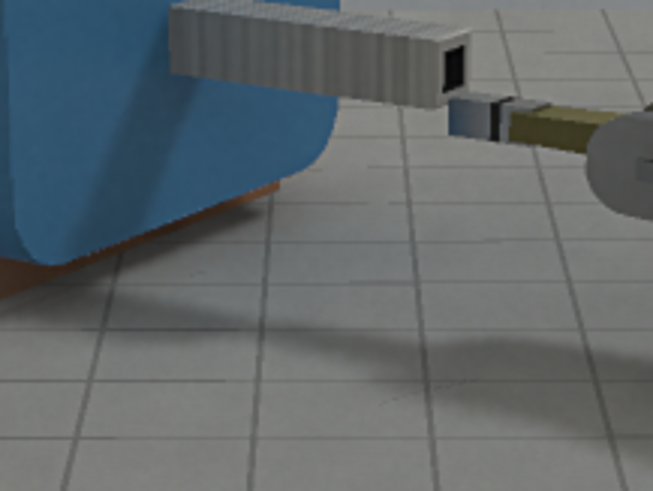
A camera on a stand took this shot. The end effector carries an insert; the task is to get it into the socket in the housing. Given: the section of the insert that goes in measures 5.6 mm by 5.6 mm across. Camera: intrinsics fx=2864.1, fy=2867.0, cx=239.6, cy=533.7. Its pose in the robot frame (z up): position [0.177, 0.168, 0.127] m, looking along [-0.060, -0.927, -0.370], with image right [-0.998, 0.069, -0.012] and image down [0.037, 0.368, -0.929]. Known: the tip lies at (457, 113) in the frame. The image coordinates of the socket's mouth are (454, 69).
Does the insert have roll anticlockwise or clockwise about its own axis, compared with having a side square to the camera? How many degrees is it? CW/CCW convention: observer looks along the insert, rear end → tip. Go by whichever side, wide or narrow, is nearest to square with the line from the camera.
Unclear from this view: somewhere between 15° clockwise and 21° anticlockwise. A closer look or another angle would help.
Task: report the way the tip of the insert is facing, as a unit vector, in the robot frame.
[0.78, -0.62, 0.00]
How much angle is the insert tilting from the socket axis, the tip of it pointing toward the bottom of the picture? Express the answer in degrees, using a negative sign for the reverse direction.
0
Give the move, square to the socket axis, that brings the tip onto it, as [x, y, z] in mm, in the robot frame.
[0.6, 0.8, 6.6]
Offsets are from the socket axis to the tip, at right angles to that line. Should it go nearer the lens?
Yes
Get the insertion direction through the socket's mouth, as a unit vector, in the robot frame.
[0.78, -0.62, 0.00]
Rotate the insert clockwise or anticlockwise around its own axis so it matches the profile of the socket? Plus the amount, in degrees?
Unclear from this view: somewhere between 5° clockwise and 32° anticlockwise. A closer look or another angle would help.
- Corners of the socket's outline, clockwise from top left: (443, 52), (464, 45), (463, 85), (443, 92)
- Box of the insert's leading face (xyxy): [447, 91, 468, 135]
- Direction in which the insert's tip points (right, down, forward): [-0.82, -0.20, 0.53]
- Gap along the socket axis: 0.2 mm
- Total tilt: 0°
